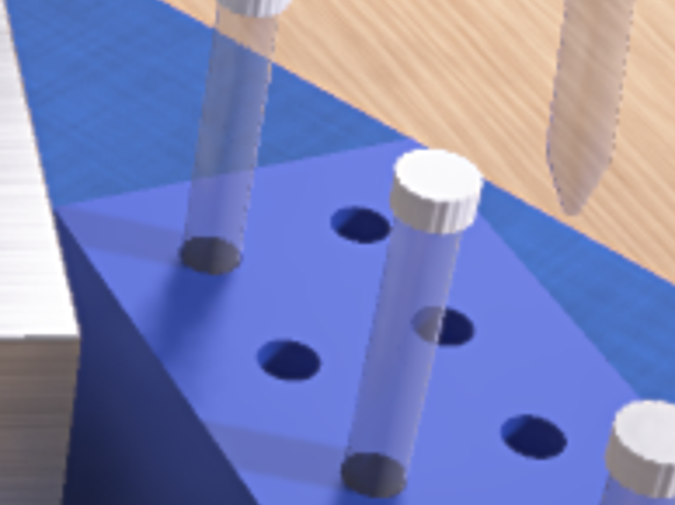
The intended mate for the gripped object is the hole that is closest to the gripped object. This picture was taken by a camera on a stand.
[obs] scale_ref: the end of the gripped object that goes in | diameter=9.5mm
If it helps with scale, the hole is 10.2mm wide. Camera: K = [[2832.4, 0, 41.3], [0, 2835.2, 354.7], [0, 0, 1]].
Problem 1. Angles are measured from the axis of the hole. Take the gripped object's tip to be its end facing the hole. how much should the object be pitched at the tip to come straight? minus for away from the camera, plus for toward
-17°
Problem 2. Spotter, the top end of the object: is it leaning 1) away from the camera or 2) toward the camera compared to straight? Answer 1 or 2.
1
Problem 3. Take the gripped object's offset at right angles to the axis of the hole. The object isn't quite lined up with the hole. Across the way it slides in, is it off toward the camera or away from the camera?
away
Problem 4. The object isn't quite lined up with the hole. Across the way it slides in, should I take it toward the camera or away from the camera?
toward
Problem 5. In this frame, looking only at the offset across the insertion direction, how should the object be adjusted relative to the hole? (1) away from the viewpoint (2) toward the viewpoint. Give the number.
2
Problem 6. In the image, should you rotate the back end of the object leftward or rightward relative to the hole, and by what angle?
Rightward, 6°
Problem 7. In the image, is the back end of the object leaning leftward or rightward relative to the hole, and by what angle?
Leftward, 6°
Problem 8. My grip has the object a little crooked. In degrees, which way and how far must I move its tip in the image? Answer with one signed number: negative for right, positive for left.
6°
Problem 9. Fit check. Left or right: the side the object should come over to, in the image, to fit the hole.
Right
